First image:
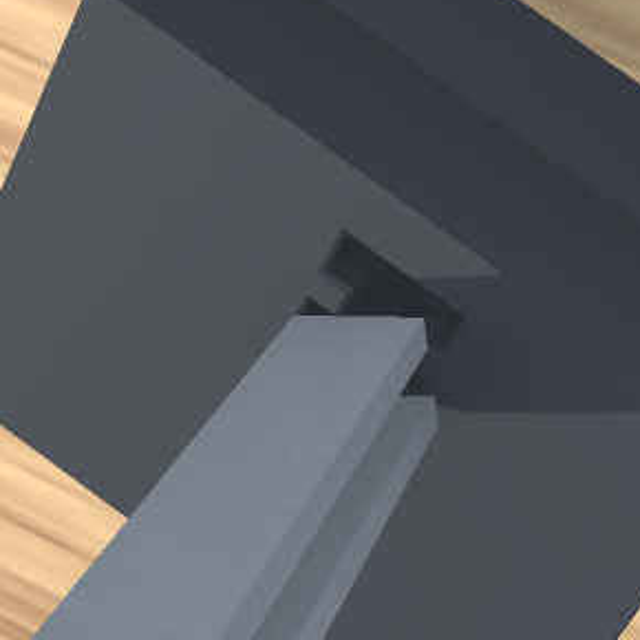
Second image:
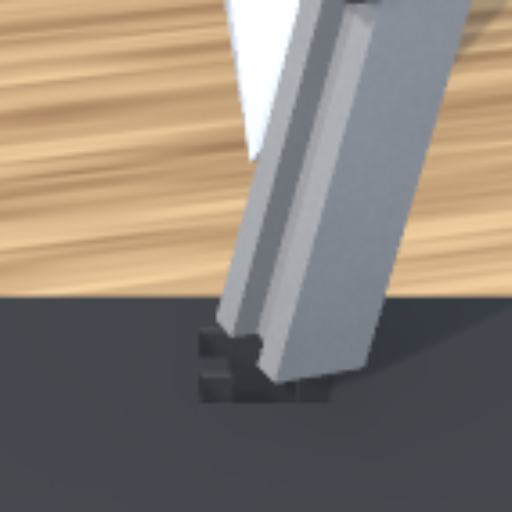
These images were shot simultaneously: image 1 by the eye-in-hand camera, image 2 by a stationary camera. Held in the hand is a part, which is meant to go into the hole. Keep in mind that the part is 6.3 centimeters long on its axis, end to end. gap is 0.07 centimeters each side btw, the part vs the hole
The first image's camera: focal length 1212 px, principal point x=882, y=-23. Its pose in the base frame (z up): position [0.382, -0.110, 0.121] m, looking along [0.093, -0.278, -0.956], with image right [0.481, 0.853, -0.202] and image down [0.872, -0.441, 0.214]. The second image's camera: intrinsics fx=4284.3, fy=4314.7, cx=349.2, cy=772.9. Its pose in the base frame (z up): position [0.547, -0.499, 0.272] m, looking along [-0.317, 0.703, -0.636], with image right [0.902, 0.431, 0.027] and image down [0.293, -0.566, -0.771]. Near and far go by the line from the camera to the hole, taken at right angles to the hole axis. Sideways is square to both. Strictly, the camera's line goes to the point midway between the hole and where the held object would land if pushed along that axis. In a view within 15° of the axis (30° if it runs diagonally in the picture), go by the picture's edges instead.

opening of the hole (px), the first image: x=372, y=327
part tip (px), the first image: x=371, y=365
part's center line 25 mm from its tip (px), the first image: x=207, y=611
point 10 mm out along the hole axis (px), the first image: x=294, y=391
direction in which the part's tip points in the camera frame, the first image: [0.02, -0.32, 0.95]
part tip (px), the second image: x=288, y=349
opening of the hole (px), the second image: x=265, y=364
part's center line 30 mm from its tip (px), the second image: x=362, y=81
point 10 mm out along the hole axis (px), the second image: x=266, y=277
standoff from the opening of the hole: 2 mm
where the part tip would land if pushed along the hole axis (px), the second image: x=287, y=370
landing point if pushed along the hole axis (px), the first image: x=388, y=351
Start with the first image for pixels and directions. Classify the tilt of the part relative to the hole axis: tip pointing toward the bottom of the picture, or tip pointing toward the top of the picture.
up
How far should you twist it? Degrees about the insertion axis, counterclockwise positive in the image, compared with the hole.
-31.7
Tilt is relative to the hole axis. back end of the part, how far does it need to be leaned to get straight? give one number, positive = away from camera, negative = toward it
+3.9°
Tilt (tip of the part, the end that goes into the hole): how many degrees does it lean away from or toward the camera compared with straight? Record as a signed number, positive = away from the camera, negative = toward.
3.9°
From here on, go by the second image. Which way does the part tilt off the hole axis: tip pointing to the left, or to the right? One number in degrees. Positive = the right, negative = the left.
-12.3
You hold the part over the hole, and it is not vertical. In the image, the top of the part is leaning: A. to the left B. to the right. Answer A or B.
B
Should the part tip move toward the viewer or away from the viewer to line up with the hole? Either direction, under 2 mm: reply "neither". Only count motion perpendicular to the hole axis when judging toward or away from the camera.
neither
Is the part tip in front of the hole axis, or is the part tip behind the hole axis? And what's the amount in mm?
in front, 1 mm
